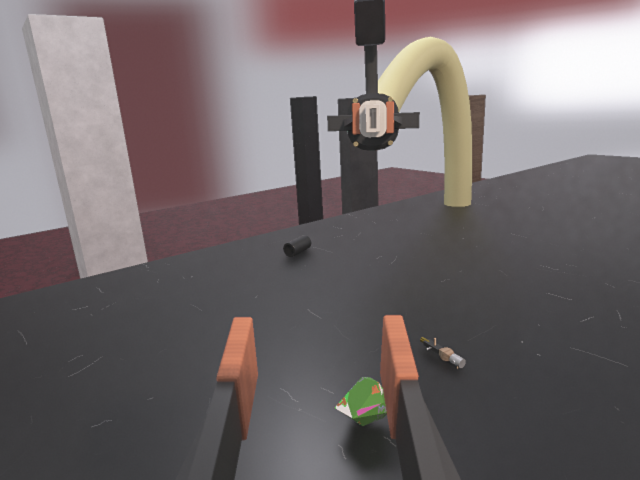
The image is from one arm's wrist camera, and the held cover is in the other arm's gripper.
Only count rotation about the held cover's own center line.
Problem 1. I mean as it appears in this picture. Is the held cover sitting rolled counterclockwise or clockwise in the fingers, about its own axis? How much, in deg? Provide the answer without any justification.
0°
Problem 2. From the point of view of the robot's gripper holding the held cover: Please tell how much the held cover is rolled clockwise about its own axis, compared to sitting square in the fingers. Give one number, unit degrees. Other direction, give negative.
0
